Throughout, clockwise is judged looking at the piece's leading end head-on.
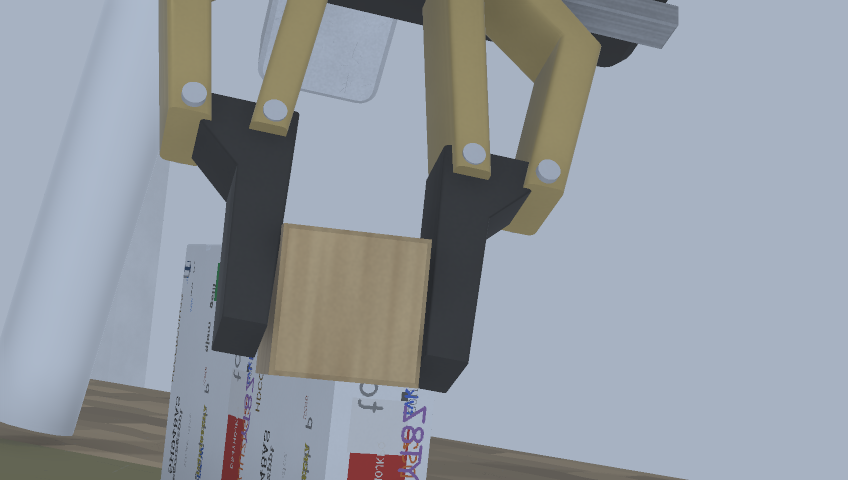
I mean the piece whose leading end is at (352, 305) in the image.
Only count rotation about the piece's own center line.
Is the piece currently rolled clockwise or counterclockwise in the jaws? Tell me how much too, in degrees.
5° counterclockwise
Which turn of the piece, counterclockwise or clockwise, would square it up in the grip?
clockwise
